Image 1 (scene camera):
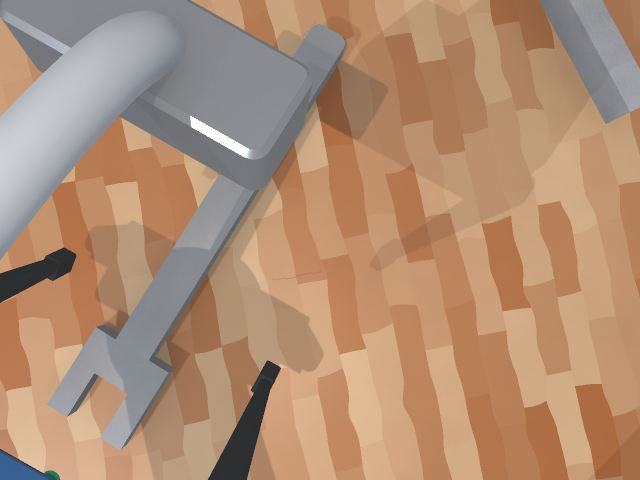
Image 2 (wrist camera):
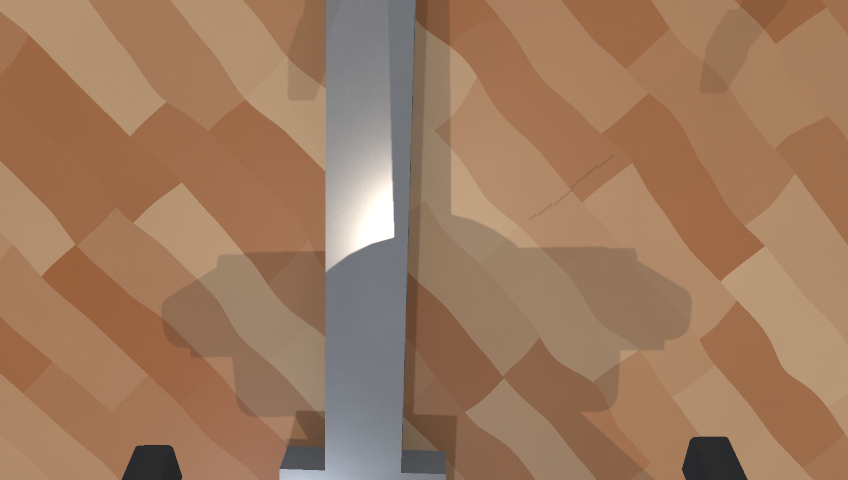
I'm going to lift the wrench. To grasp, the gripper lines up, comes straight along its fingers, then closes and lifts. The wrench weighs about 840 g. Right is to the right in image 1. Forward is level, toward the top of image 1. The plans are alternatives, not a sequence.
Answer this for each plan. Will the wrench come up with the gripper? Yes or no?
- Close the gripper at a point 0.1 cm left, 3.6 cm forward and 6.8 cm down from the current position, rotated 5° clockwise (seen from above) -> Yes
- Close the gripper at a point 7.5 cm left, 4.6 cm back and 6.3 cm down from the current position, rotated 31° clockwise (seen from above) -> No
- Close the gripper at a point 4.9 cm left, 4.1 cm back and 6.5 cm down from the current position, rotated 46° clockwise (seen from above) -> No
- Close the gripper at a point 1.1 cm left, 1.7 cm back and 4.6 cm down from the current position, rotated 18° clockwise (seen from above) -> No
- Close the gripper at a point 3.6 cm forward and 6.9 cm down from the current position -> Yes
